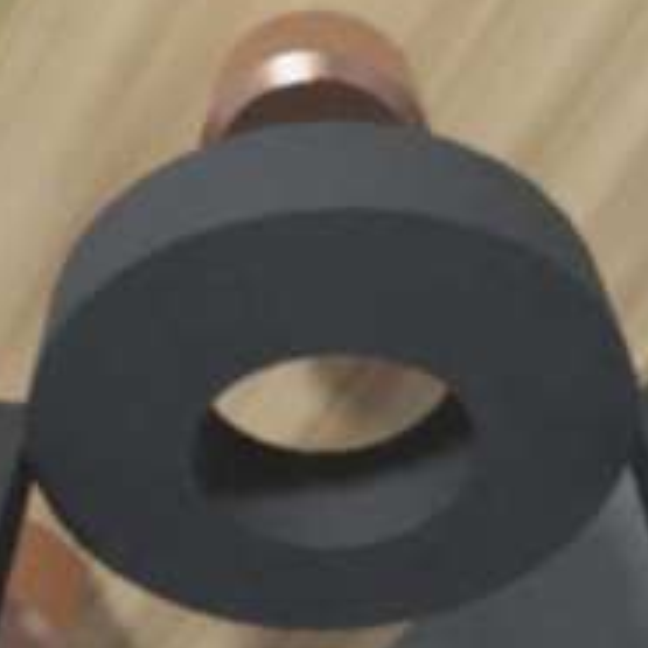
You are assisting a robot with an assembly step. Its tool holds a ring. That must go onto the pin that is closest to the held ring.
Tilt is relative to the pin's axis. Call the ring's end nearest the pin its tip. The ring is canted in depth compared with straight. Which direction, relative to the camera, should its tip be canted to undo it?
Away from the camera
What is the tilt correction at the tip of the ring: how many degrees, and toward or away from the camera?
9° away from the camera
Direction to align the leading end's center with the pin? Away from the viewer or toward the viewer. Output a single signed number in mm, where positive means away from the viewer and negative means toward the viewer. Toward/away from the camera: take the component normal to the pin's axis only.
-20
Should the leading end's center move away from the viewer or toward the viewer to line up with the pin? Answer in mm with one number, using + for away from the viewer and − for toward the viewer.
-20
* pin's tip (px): (316, 174)
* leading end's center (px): (328, 362)
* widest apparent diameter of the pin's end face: 204 px
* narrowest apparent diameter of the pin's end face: 185 px
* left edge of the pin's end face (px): (214, 176)
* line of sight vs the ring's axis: 42°
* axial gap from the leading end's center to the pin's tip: 5 mm
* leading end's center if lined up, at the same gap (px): (316, 194)
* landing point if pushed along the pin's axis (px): (327, 338)
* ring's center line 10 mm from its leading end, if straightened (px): (330, 416)
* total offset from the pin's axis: 20 mm
